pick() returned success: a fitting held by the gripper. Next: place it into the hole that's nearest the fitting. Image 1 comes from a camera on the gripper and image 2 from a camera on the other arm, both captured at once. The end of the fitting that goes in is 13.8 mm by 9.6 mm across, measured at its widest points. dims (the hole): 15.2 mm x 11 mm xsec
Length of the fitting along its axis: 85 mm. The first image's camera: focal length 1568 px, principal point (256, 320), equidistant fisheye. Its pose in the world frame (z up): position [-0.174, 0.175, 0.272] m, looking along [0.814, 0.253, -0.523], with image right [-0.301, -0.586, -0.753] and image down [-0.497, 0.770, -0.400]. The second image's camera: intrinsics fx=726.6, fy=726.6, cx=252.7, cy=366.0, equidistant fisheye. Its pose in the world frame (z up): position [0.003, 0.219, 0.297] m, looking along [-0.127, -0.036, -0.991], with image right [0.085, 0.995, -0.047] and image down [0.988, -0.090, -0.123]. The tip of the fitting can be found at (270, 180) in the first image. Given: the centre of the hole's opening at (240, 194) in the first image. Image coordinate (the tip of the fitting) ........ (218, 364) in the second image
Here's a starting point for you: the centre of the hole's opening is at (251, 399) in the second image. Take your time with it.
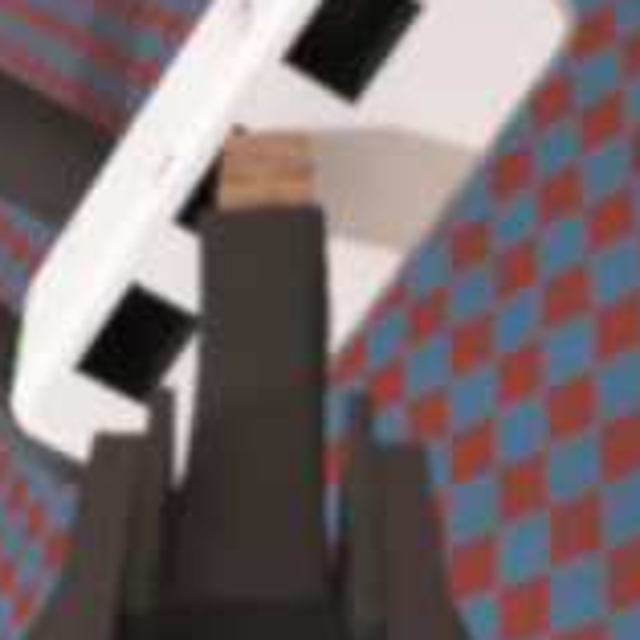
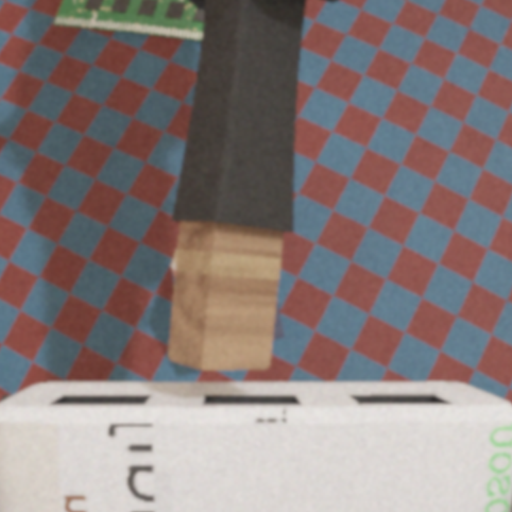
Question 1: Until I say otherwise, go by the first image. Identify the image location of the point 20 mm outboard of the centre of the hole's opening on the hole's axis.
(251, 265)
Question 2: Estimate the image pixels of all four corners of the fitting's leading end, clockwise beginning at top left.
(227, 132), (304, 128), (311, 226), (236, 230)
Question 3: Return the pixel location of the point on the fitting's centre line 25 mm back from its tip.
(266, 283)
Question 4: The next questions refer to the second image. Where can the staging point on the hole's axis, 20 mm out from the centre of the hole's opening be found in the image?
(251, 277)
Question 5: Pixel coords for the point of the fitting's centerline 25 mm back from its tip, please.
(233, 212)
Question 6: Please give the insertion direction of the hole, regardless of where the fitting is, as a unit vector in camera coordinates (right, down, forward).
[0.00, 0.99, 0.10]
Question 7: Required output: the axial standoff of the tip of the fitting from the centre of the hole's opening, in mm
5.8
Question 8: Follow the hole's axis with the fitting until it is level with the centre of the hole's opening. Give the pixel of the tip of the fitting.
(218, 399)
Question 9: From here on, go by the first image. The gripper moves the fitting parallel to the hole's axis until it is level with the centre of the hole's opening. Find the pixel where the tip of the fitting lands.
(266, 162)
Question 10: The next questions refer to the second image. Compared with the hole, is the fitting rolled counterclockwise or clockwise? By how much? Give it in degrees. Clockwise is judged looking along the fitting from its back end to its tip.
38° counterclockwise
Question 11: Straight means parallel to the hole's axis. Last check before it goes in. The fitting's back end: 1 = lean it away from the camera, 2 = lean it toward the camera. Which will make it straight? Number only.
1
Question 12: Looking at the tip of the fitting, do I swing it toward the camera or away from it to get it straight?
Toward
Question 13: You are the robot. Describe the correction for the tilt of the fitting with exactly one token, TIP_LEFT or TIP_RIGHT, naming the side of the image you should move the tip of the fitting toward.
TIP_RIGHT
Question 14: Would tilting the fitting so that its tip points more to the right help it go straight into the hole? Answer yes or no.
yes
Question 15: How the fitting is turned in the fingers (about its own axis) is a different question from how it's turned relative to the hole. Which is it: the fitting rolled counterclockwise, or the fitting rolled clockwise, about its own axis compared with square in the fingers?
counterclockwise
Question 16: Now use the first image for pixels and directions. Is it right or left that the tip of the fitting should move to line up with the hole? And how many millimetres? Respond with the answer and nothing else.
3.8 mm left
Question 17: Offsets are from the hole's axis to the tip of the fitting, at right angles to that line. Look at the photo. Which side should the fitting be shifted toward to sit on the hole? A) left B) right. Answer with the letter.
A
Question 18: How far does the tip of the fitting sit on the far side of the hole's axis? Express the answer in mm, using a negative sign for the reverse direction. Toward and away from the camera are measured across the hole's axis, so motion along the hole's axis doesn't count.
-3.7
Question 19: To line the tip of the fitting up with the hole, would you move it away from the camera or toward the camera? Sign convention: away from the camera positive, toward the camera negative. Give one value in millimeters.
3.7
